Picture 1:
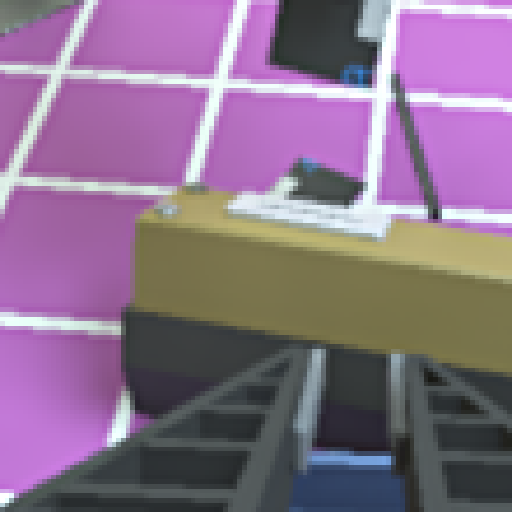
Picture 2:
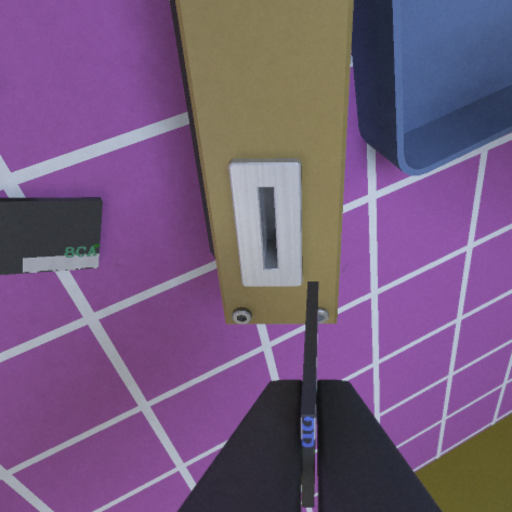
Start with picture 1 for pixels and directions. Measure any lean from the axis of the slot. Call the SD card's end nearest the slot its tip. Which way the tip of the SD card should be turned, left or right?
It should be turned to the right.
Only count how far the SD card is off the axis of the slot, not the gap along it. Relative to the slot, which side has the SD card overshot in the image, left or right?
Left
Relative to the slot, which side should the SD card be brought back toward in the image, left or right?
Right
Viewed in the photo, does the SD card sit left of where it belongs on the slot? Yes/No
Yes
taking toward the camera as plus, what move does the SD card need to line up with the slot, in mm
-10.5 mm
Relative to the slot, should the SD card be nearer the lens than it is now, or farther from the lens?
Farther
